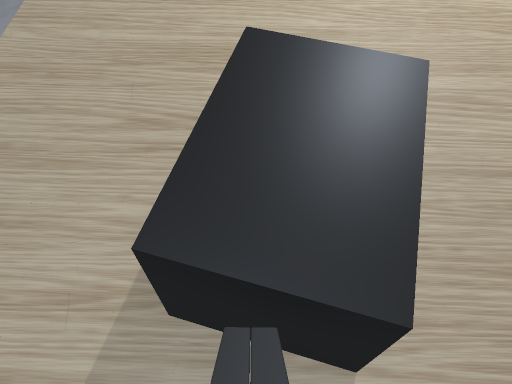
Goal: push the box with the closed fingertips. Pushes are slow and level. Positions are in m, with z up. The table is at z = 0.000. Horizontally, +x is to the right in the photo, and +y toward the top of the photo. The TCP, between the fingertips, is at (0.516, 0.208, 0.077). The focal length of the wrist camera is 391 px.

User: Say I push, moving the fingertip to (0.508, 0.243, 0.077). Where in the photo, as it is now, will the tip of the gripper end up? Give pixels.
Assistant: (230, 248)

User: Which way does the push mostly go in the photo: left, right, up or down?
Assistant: up

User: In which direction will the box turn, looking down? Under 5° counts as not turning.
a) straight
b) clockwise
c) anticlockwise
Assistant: b

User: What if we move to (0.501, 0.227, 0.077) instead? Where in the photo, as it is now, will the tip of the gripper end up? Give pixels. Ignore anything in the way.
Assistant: (209, 285)

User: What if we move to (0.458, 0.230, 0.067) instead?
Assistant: (105, 287)

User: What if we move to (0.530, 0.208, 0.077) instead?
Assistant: (289, 339)

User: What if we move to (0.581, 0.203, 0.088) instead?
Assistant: (451, 346)

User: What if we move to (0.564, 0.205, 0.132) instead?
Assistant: (458, 293)
